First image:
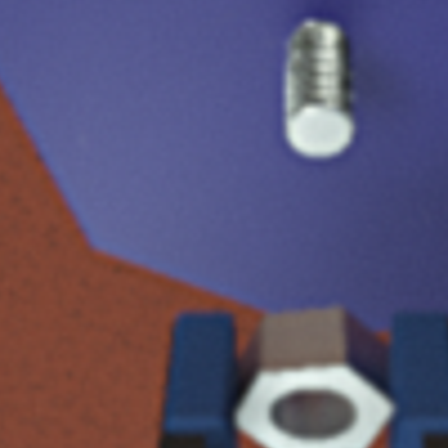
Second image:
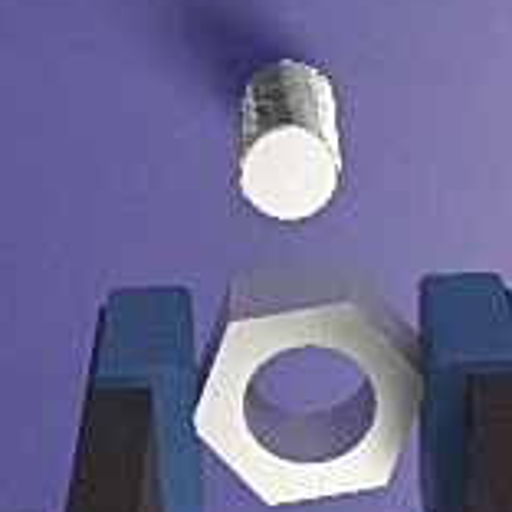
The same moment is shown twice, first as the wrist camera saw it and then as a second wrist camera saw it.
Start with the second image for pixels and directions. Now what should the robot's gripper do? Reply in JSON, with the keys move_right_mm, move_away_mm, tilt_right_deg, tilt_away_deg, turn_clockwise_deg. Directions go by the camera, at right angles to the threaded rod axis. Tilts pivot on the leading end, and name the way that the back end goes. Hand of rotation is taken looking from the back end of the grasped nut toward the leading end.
{"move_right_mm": -0.9, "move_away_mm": -0.5, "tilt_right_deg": 0, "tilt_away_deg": 0, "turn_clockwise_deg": 0}
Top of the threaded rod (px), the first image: (319, 132)
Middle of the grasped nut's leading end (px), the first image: (313, 352)
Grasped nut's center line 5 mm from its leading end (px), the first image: (313, 388)
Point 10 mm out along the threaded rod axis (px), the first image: (319, 181)
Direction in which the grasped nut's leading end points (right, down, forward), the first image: [0.00, -0.59, 0.81]
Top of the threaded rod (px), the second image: (289, 174)
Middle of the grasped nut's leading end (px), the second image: (307, 356)
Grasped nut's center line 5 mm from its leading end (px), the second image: (308, 385)
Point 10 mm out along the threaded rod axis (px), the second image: (290, 213)
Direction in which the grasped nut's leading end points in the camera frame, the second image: [0.00, -0.53, 0.85]
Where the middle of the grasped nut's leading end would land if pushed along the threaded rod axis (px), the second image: (298, 179)
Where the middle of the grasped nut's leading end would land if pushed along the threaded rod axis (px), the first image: (313, 130)

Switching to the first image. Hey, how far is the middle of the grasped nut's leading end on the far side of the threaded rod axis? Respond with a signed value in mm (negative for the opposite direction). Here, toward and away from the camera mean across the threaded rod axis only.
-0.5
